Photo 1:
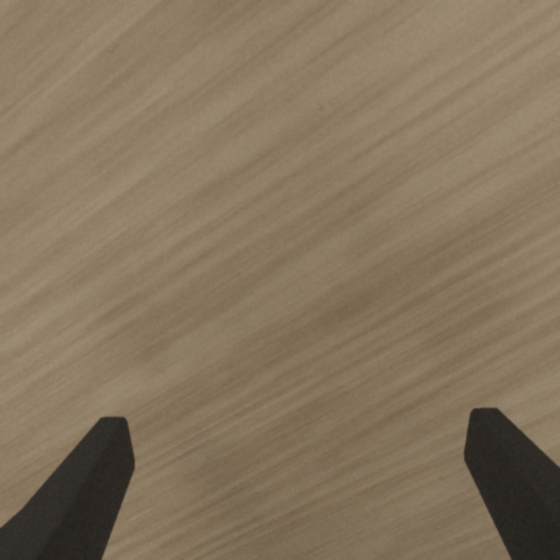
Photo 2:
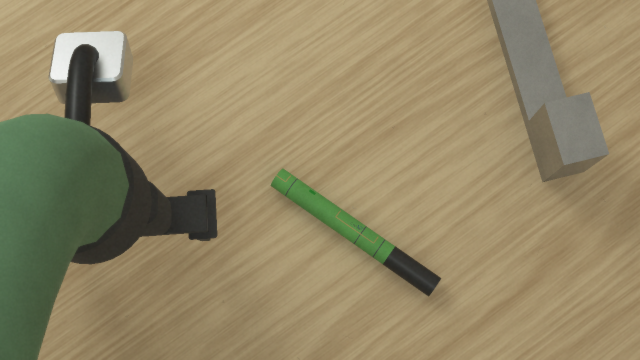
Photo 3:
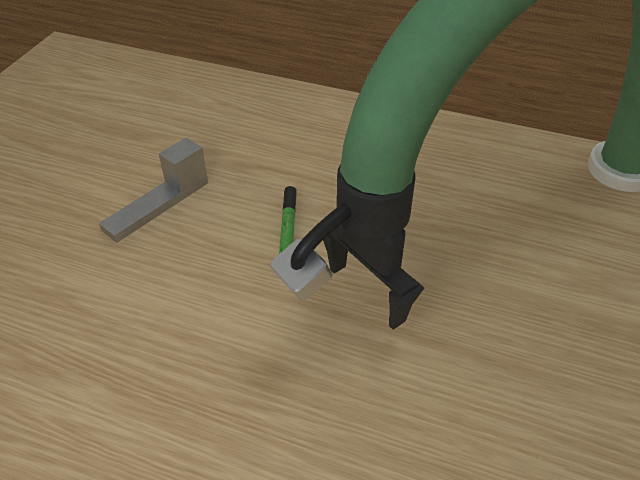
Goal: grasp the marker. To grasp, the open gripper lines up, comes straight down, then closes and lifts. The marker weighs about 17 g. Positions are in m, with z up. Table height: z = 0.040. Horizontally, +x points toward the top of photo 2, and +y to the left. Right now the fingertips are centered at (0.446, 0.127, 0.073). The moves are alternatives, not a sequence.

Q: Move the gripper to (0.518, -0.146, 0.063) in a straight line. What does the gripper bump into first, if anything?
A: The stepped solid steel block

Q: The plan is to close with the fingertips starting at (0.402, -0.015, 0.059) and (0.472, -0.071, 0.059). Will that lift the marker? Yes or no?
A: No

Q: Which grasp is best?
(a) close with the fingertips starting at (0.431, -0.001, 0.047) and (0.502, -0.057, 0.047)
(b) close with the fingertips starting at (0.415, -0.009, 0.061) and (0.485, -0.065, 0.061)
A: (a)

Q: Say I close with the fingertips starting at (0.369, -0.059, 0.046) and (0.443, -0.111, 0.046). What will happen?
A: It's held firmly, and lifts cleanly.

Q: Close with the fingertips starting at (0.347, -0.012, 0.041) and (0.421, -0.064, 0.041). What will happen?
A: A finger hits the marker on the way in.

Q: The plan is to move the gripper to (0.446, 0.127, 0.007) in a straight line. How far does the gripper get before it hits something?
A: About 0.033 m

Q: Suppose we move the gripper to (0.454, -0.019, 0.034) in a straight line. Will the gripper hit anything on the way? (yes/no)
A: yes

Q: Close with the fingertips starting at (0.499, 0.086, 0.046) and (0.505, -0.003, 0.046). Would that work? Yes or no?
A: No

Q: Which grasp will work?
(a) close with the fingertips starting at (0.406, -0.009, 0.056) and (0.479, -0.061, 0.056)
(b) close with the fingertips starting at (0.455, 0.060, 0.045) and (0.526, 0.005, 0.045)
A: (b)

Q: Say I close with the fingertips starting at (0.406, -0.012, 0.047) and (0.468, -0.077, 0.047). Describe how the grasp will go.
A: It's held firmly, and lifts cleanly.

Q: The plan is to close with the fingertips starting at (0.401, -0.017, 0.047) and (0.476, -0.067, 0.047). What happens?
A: It's held firmly, and lifts cleanly.

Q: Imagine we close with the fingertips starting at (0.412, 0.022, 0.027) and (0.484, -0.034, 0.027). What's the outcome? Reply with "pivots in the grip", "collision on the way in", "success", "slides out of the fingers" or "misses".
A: collision on the way in
